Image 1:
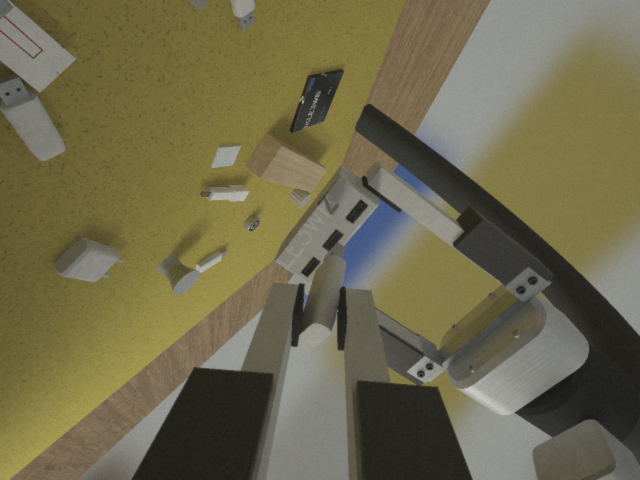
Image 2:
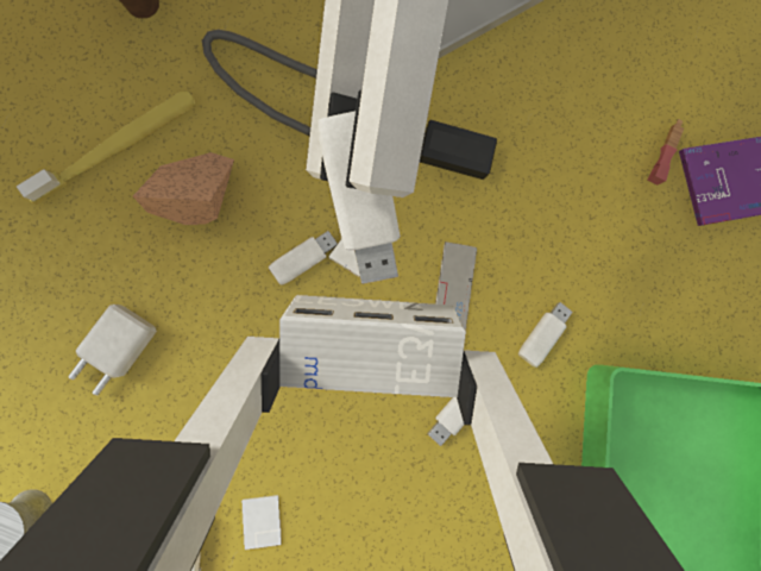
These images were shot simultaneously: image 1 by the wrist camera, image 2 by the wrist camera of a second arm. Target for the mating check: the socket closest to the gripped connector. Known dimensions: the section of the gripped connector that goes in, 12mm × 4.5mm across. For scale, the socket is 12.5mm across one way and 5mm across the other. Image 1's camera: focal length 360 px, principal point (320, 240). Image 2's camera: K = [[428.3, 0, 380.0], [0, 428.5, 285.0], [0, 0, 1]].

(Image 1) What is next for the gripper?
Tilt the gripped connector's back end 4° to the right and 15° nearer to the camera, pivoting on its leading end. Move the gripped connector 1.8 mm to the left. Then slide it straight in.

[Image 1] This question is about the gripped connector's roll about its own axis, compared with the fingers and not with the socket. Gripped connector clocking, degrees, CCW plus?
-30°

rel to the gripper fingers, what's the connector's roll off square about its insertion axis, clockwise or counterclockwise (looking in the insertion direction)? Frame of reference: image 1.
clockwise
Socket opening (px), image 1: (332, 240)
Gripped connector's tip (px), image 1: (334, 251)
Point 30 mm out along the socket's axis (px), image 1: (328, 267)
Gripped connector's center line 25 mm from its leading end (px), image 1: (325, 287)
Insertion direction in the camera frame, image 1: [0.10, -0.40, 0.91]
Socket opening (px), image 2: (373, 315)
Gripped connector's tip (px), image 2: (379, 278)
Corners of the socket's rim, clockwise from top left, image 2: (355, 312), (391, 314), (392, 319), (354, 317)
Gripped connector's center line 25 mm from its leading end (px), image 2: (363, 202)
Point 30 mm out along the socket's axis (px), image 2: (379, 226)
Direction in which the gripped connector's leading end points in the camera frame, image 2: [0.20, 0.92, 0.33]
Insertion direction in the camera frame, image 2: [-0.07, 0.96, 0.27]
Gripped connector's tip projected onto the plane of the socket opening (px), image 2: (377, 317)
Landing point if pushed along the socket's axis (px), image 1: (336, 240)
